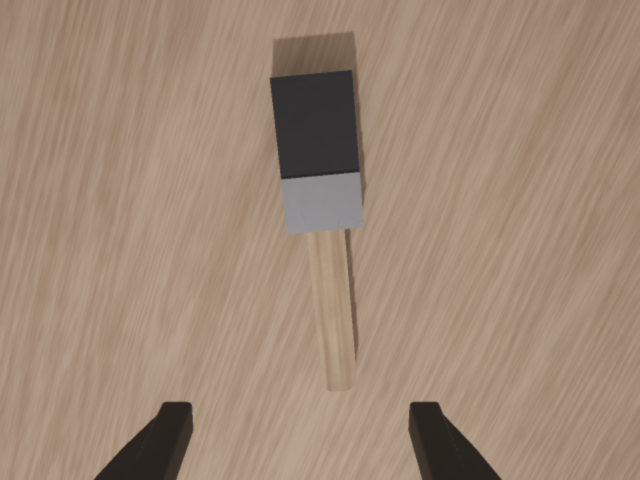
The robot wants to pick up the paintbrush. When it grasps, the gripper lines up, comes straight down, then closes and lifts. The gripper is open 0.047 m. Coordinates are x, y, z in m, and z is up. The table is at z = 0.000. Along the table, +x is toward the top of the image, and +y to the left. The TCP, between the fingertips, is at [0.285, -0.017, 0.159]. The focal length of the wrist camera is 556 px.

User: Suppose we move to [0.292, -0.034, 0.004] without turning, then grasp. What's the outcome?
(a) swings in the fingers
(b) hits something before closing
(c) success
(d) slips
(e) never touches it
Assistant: b

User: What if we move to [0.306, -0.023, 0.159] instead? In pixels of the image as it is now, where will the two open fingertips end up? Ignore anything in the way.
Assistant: [214, 325] and [439, 325]

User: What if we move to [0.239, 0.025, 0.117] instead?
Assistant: [96, 470] and [247, 470]

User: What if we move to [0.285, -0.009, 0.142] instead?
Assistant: [176, 378] and [366, 378]

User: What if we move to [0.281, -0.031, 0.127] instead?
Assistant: [268, 363] and [438, 363]

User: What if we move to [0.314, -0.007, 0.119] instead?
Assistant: [179, 240] and [352, 241]

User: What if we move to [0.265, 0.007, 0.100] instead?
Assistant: [160, 368] and [303, 368]
